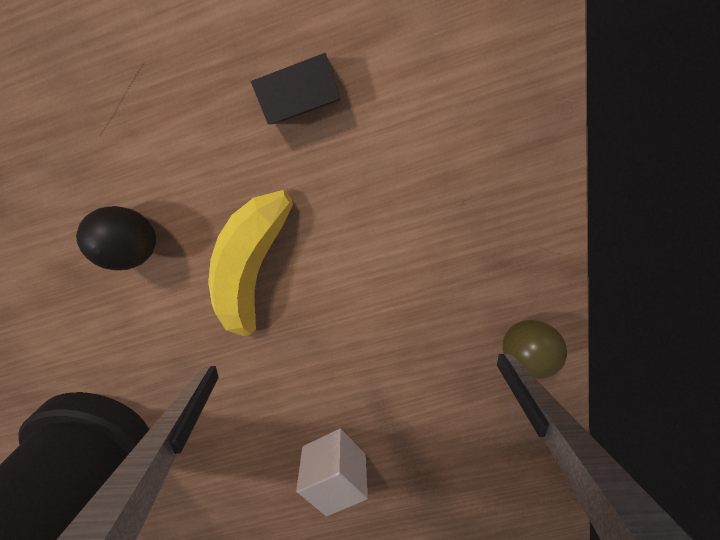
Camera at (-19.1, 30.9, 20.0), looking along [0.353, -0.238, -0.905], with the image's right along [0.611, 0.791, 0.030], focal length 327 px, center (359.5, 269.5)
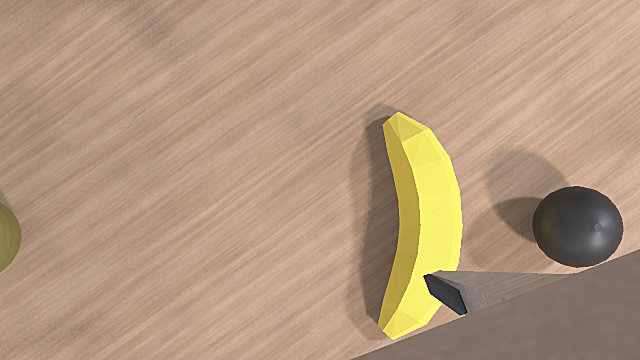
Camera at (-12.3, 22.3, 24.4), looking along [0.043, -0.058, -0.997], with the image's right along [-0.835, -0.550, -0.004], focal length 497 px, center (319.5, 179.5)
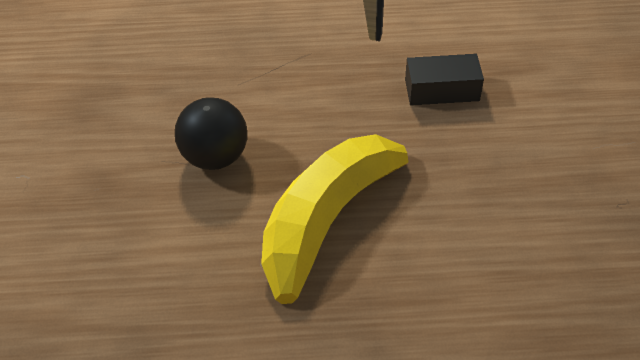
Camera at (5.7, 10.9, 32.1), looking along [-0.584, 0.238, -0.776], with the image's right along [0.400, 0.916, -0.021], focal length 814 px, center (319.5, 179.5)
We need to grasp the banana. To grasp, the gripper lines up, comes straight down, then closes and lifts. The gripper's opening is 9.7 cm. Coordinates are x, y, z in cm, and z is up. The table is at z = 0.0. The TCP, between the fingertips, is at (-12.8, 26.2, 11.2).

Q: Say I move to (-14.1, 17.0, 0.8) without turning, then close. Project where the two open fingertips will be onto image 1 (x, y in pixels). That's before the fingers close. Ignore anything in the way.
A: (164, 318) and (306, 313)

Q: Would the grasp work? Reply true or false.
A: true
